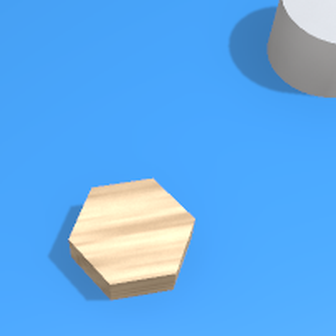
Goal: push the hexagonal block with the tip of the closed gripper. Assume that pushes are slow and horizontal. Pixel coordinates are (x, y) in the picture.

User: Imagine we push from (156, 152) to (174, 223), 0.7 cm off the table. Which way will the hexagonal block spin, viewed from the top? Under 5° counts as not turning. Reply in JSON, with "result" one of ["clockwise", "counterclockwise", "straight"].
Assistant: {"result": "clockwise"}
